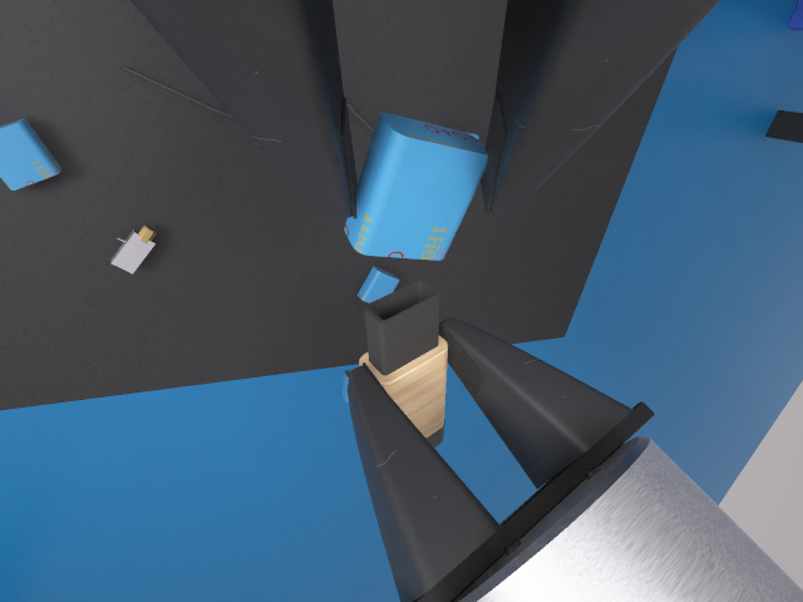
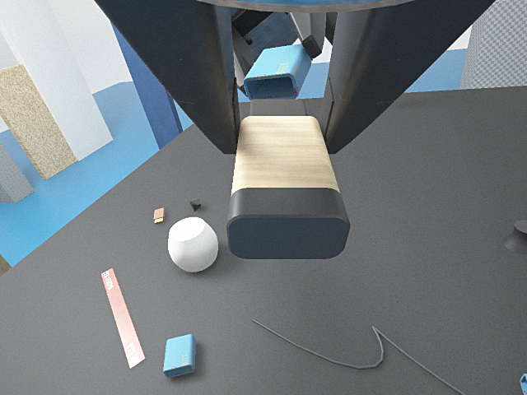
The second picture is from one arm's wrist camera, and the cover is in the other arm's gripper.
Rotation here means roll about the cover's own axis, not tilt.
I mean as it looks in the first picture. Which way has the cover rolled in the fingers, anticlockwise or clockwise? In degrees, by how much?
21.3° anticlockwise
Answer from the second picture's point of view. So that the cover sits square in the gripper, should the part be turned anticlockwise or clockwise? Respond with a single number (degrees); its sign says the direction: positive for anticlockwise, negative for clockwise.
+21.3
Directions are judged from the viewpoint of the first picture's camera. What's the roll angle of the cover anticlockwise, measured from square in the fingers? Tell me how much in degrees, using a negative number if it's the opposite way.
+21.3
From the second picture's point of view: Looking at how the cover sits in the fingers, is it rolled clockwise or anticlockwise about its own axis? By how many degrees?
21.3° clockwise
